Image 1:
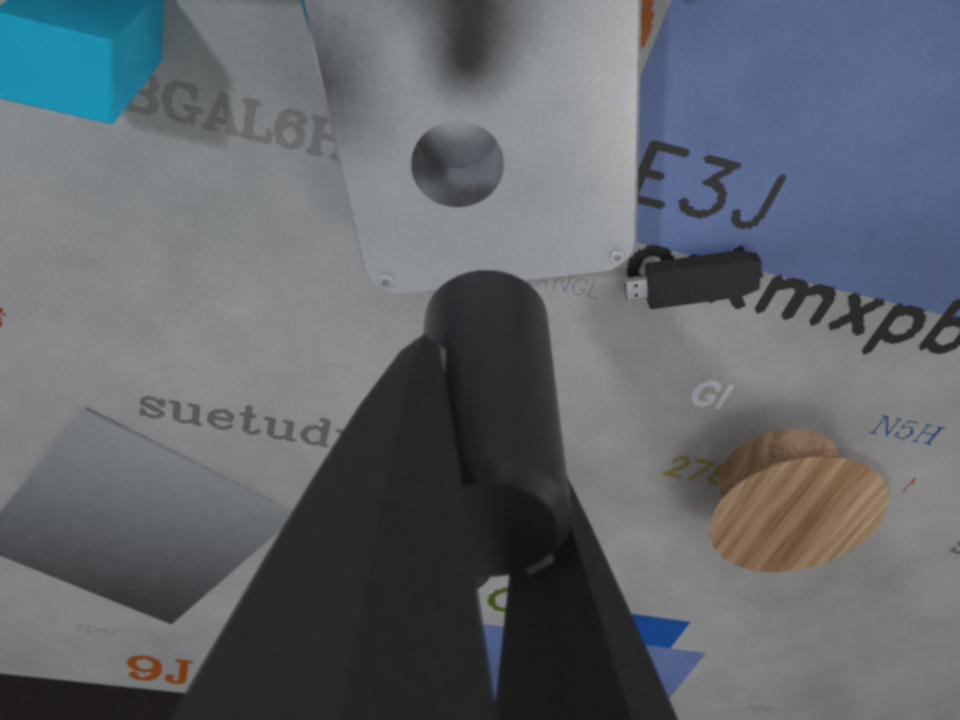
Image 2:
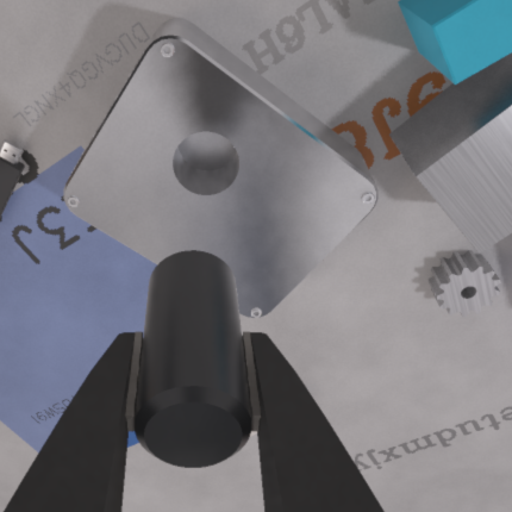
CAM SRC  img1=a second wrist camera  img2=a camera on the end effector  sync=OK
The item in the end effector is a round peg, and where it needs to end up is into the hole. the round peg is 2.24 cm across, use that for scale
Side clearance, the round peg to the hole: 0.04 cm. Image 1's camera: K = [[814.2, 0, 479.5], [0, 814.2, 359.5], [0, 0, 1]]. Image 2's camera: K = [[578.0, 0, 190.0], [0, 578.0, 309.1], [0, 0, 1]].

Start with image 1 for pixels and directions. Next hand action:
Swing the round peg's tail end 2.7 deg away from the camera, pivoting on its tip. Shift the round peg 4.4 mm left and 2.2 mm away from the camera. Then slide it straight in.
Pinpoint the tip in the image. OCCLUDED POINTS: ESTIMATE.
(486, 317)
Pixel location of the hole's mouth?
(457, 165)
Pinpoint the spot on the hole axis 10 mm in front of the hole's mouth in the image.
(458, 184)
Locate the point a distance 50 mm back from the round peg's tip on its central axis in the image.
(488, 525)
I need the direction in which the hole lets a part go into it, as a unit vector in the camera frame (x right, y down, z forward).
[-0.03, -0.63, 0.78]
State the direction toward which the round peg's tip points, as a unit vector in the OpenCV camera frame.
[0.00, -0.59, 0.80]
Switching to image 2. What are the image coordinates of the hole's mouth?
(205, 164)
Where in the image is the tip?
(192, 283)
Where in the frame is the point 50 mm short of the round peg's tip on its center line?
(193, 432)
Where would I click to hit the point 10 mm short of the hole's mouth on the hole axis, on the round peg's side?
(204, 176)
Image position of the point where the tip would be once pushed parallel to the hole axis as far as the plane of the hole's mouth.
(202, 177)
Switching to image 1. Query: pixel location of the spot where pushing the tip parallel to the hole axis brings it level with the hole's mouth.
(474, 156)
